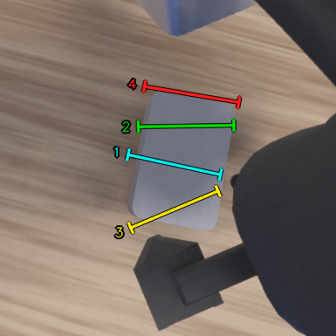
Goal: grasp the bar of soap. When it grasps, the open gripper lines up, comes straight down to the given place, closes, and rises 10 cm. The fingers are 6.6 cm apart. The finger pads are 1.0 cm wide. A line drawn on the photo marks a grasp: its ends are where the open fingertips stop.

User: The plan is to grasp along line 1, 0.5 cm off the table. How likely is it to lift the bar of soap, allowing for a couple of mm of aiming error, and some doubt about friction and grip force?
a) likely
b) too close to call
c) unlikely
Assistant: a
